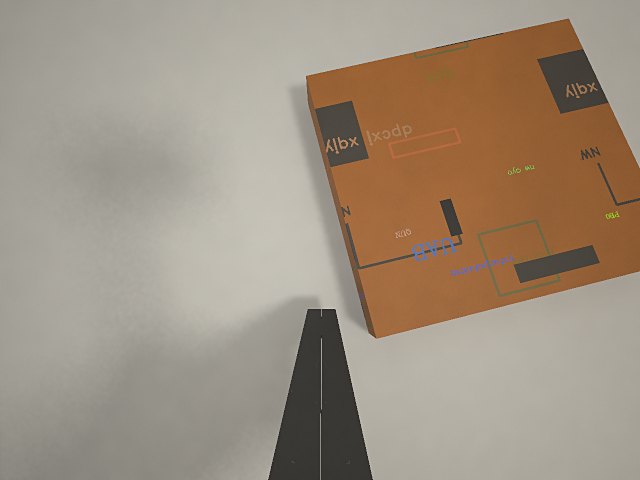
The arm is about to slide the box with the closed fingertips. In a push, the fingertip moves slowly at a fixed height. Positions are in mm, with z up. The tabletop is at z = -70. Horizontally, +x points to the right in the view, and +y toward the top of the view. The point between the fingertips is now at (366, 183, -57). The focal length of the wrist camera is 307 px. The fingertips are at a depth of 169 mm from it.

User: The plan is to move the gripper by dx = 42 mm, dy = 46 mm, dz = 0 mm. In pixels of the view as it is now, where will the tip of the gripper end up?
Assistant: (393, 234)

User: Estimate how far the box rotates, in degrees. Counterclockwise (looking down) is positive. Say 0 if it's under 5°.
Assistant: 0
